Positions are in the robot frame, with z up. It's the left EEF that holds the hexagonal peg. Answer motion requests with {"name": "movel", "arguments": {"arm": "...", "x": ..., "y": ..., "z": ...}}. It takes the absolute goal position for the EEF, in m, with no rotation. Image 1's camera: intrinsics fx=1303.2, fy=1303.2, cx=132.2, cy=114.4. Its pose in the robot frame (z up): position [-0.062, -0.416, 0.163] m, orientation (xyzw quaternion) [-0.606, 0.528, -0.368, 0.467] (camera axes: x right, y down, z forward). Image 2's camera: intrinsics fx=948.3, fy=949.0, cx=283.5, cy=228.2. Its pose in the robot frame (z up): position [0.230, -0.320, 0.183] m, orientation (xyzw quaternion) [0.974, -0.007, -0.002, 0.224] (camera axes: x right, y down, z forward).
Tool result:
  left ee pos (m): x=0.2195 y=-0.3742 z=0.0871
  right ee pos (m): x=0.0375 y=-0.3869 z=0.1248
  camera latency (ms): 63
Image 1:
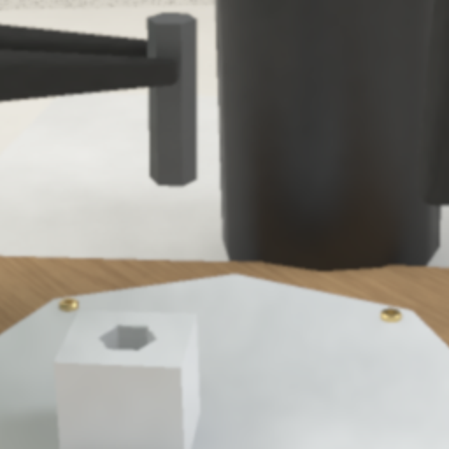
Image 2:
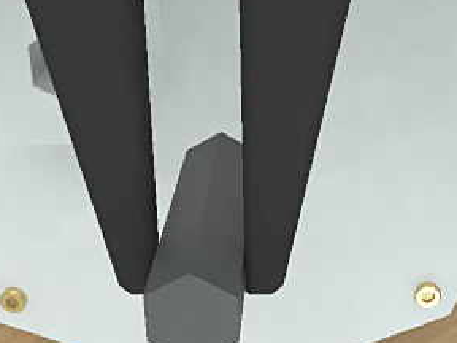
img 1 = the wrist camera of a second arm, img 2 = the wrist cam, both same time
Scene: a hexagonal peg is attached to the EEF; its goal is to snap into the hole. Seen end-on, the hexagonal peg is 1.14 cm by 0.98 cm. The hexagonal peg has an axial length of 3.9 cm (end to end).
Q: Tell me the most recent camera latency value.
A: 63 ms
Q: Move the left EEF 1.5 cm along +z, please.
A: {"name": "movel", "arguments": {"arm": "left", "x": 0.2195, "y": -0.3742, "z": 0.1021}}
